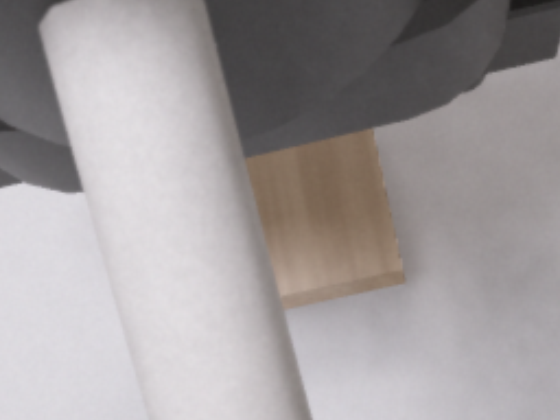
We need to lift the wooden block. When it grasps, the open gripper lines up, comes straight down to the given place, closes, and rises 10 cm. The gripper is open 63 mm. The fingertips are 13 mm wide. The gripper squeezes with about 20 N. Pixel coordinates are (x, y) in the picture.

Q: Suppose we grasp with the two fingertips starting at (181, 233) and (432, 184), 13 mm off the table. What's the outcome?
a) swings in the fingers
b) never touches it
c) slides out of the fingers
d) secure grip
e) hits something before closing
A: d
